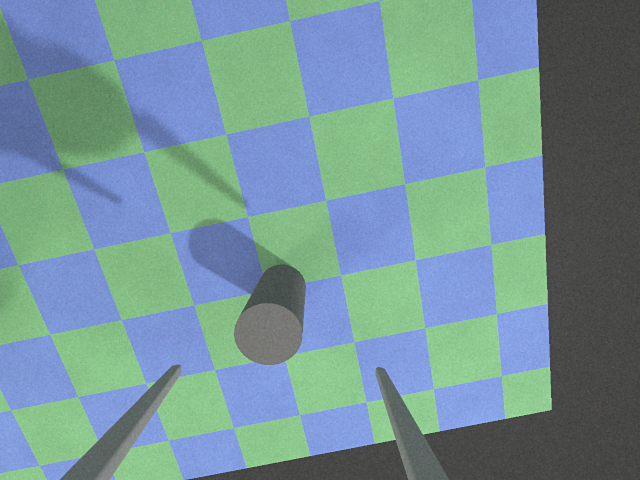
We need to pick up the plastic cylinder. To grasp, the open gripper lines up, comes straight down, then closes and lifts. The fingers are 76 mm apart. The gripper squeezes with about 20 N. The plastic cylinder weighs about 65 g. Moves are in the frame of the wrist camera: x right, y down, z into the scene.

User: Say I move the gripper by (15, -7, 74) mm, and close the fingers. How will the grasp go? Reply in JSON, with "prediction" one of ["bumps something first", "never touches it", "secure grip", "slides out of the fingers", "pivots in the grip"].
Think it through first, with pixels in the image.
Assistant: Open fingertips: (260, 306) and (376, 308)
Their height above the table: 35 mm
Way in: a finger hits the plastic cylinder at (248, 335).
Answer: {"prediction": "bumps something first"}

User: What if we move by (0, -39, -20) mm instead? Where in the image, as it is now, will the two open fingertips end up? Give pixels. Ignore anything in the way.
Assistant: (151, 276) and (387, 281)

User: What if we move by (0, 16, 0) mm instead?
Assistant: (181, 409) and (375, 411)
